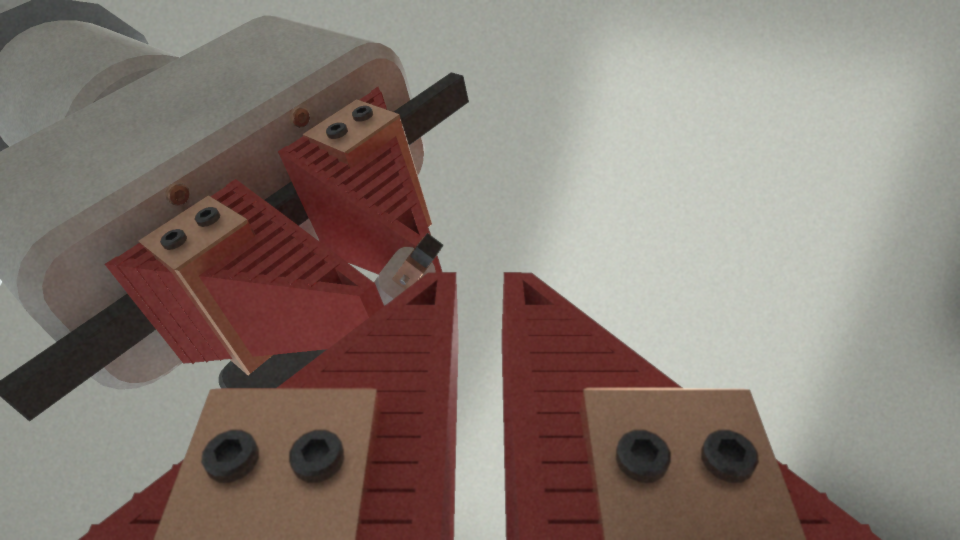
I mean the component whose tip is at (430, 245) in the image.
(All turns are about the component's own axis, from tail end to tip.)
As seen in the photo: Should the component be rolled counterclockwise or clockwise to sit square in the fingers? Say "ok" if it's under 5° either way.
Clockwise
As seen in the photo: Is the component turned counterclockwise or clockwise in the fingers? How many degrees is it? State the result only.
Counterclockwise, 12°
